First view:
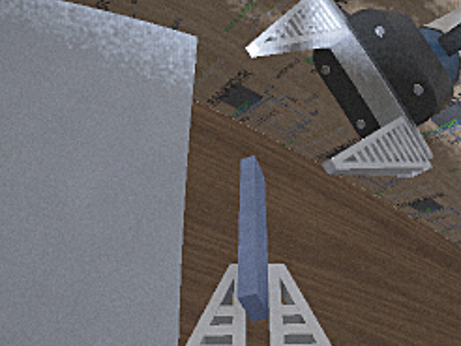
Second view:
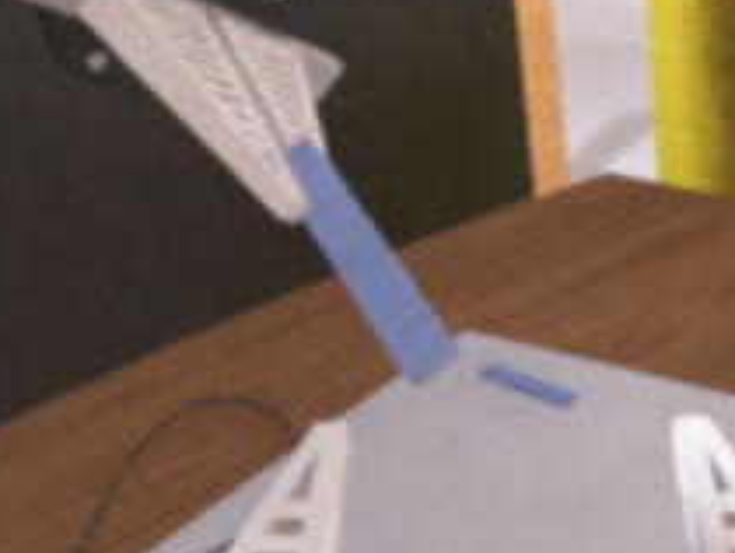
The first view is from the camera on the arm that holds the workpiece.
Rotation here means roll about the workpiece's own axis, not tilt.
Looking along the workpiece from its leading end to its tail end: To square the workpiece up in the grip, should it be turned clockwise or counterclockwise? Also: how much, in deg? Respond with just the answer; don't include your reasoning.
19° counterclockwise
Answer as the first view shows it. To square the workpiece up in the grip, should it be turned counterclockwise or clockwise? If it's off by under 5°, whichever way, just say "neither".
clockwise
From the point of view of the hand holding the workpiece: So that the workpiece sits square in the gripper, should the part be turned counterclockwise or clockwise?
clockwise
